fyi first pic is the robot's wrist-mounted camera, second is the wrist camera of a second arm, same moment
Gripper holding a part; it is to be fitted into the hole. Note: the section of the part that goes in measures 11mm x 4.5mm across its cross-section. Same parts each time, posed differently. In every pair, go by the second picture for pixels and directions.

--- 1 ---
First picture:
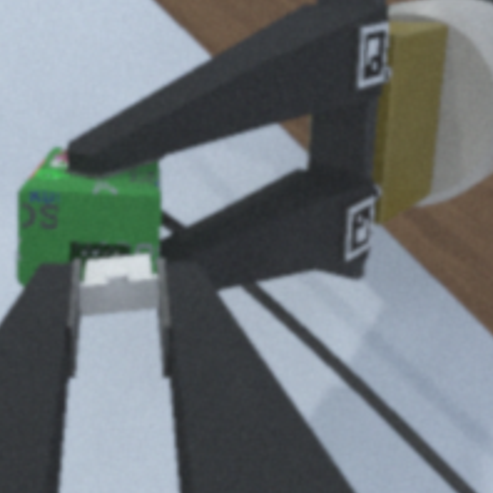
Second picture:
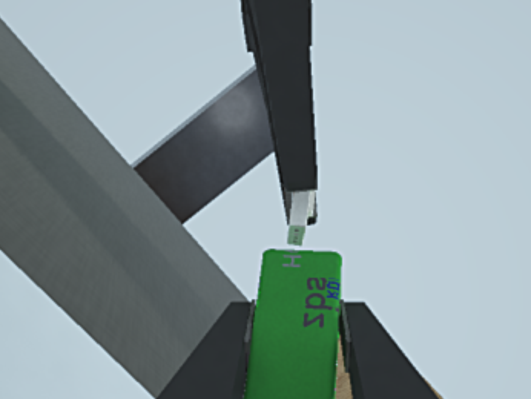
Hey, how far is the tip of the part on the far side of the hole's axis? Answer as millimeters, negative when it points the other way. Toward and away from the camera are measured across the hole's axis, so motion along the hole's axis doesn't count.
-3.8
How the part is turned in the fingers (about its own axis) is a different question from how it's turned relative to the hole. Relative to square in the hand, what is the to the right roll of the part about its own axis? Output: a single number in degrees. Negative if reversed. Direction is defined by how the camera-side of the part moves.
6
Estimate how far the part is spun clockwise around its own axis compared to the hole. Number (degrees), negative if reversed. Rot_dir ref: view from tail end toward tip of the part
-9
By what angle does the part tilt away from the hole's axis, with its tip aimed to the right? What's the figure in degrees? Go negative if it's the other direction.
-2
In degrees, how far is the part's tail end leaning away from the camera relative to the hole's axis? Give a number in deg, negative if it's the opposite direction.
-2
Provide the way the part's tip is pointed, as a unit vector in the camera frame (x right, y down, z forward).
[-0.12, 0.92, -0.38]

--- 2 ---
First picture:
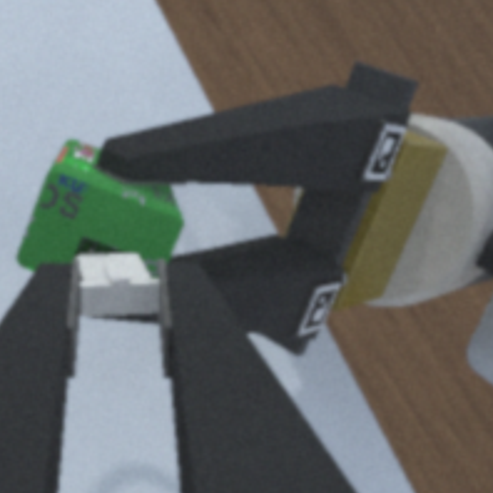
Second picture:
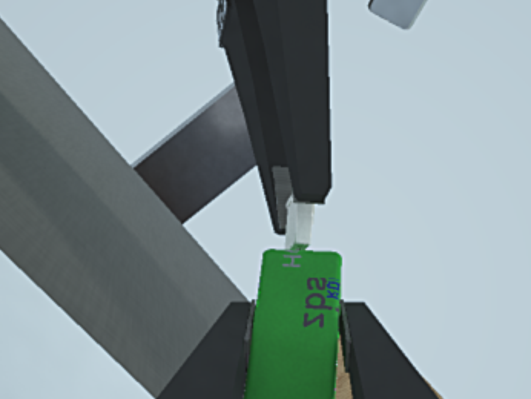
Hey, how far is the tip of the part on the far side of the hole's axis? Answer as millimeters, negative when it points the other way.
-0.1
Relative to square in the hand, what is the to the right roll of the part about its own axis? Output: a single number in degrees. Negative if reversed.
0
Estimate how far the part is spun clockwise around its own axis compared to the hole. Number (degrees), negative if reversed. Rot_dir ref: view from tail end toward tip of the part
-21
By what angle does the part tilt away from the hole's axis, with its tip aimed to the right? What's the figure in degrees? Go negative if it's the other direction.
1
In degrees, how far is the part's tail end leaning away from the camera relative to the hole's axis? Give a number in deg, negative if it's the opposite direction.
-9
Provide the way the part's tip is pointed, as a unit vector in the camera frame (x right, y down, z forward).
[-0.07, 0.96, -0.27]

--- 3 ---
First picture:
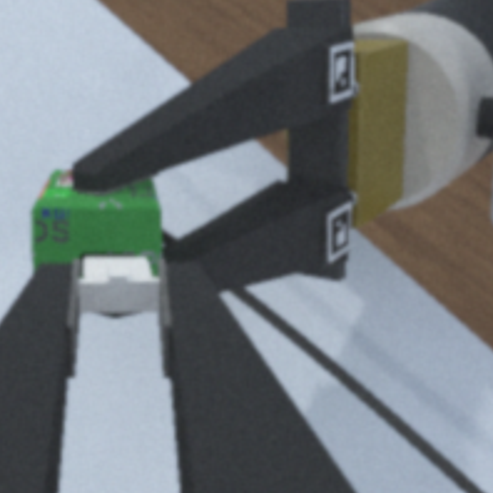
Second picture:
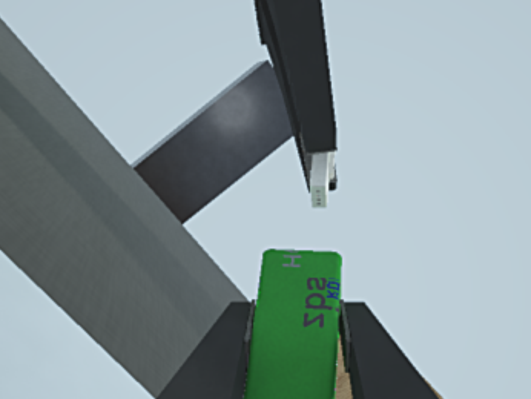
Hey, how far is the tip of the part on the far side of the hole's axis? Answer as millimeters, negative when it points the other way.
-2.1
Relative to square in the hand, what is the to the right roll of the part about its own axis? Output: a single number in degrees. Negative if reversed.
0
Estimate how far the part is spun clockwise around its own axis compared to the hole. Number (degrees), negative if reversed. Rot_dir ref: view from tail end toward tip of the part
0
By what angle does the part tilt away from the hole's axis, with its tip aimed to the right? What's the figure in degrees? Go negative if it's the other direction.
0
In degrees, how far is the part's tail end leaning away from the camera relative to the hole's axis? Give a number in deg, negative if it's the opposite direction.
-2
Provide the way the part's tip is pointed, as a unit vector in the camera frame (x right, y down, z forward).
[-0.08, 0.92, -0.38]

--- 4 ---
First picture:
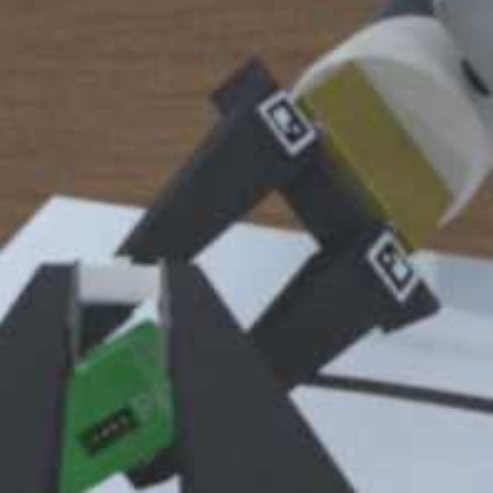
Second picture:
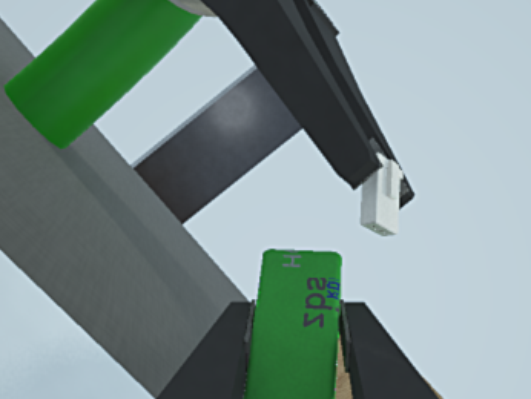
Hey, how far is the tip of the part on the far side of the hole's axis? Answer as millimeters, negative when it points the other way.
-15.4
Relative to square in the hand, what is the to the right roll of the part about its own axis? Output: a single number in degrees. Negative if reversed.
-1
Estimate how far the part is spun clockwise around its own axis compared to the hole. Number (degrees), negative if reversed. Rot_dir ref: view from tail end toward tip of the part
33
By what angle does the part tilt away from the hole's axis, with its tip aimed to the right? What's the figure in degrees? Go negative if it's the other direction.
0
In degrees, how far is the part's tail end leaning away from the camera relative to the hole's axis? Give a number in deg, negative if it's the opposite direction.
-16
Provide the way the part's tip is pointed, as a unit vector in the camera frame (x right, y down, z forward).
[-0.07, 0.99, -0.15]

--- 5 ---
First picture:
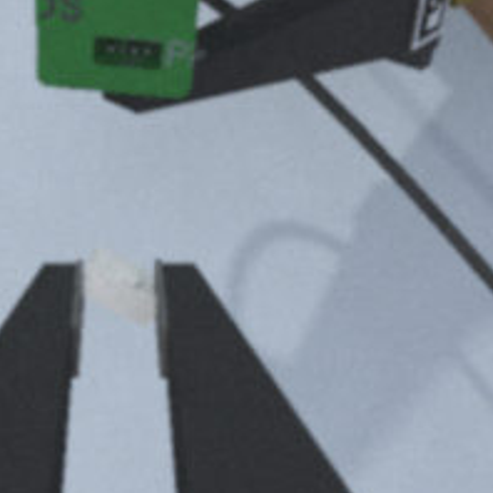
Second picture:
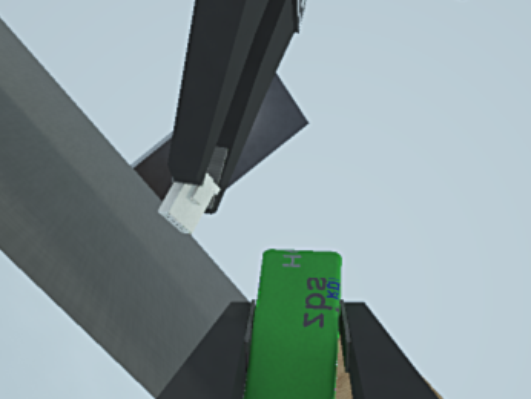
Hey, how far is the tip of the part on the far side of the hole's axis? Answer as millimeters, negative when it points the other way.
7.6
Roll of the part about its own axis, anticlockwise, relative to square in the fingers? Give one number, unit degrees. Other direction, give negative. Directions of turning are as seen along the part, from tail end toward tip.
-27
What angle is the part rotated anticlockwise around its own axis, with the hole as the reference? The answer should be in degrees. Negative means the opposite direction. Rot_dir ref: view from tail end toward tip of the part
-23
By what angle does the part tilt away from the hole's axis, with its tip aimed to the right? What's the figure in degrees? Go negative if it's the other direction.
-17
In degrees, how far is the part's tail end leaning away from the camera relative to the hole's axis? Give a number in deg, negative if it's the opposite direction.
-10
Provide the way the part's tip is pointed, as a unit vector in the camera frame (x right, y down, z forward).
[-0.40, 0.88, -0.28]

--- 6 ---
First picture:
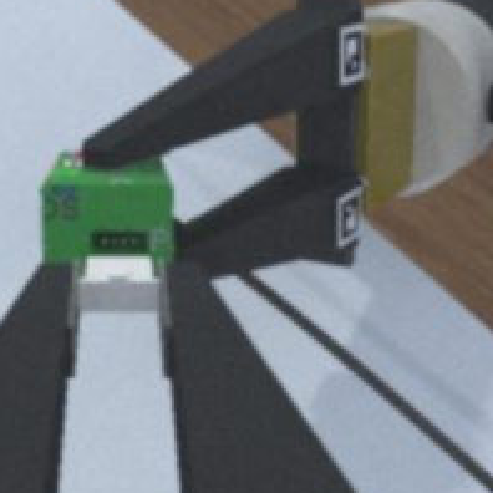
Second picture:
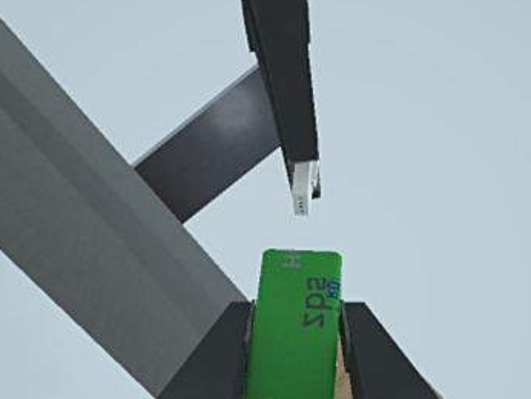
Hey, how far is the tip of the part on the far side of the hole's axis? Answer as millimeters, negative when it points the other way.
0.0
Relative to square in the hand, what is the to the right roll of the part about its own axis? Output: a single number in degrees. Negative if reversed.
0
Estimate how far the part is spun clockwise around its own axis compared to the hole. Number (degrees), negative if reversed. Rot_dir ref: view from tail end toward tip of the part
0
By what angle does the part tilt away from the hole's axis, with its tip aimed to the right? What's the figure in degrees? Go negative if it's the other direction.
0
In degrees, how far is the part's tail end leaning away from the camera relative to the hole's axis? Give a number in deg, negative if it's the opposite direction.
0
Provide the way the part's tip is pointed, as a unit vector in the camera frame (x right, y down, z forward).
[-0.09, 0.91, -0.41]
